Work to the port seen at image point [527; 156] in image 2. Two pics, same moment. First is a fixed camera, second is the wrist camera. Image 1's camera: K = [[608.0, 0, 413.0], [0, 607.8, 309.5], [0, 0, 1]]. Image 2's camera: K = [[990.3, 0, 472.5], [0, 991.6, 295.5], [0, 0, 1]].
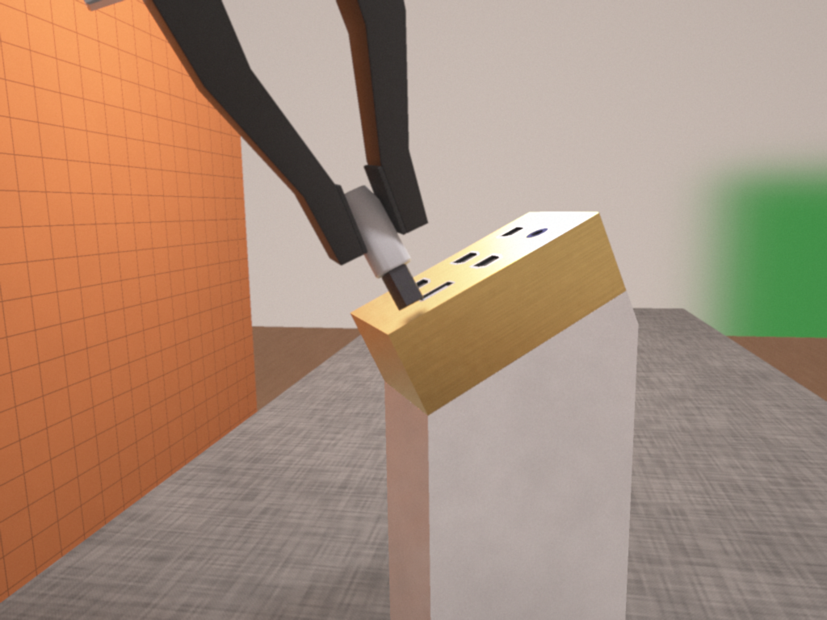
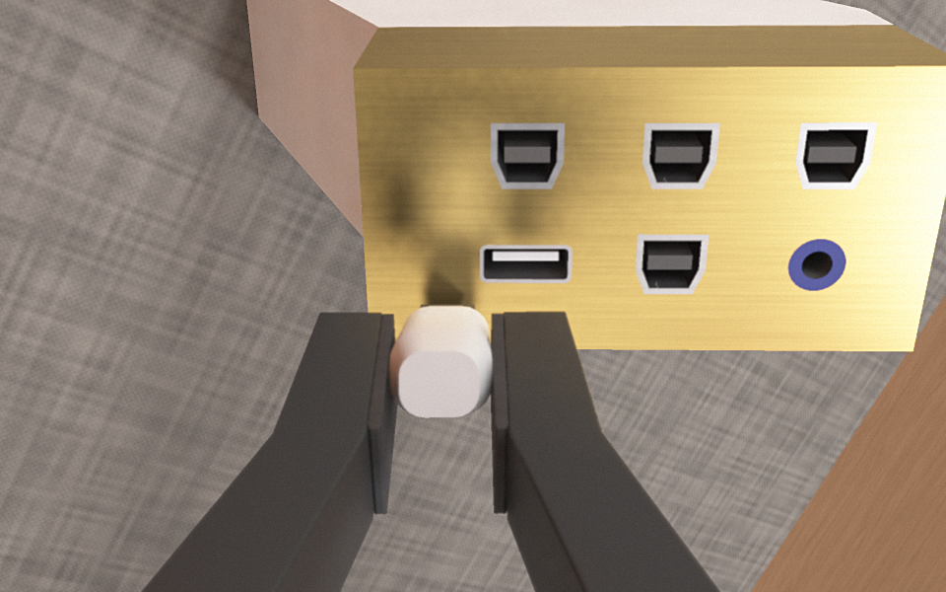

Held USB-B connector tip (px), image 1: [412, 303]
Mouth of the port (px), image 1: [417, 285]
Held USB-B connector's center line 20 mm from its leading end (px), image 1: [382, 247]
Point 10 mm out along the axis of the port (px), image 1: [405, 260]
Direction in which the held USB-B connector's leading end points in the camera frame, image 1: [0.47, 0.88, -0.02]
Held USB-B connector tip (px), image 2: [448, 328]
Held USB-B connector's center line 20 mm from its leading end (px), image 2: [444, 352]
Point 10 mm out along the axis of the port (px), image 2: [528, 179]
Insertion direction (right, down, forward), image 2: [0.03, -0.43, 0.90]
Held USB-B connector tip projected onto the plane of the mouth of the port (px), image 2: [449, 319]
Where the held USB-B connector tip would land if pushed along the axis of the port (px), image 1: [416, 312]

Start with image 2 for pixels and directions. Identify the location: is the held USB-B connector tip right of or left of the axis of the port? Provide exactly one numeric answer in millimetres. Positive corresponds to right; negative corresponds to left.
-10.2

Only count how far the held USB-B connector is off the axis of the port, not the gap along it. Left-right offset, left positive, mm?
10.2 mm

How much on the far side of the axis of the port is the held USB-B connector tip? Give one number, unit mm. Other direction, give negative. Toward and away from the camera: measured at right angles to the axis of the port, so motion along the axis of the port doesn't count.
+26.2

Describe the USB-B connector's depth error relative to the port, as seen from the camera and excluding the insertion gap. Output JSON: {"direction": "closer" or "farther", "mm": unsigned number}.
{"direction": "farther", "mm": 26.2}

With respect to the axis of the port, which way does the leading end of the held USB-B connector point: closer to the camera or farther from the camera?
Farther

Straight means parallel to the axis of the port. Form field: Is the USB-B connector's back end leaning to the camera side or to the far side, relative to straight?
The back end leans 19° to the camera side.

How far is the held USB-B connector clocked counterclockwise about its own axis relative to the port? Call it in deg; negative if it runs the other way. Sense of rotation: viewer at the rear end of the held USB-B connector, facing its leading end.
0

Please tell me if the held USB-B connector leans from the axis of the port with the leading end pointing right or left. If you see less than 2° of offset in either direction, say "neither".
neither
